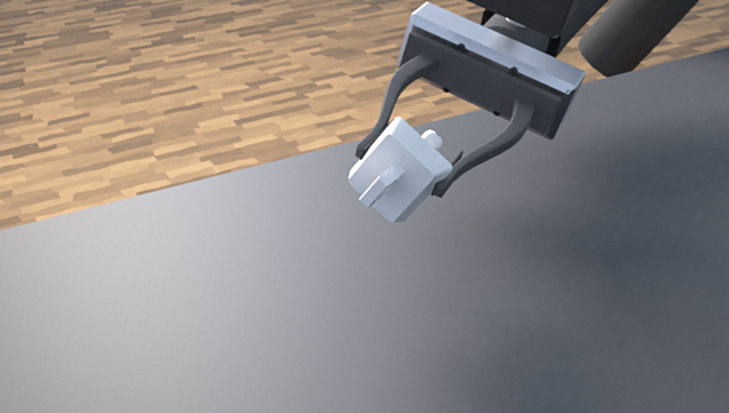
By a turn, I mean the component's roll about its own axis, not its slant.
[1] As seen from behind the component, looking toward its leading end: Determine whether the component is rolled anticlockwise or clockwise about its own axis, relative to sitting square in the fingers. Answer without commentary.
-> Anticlockwise
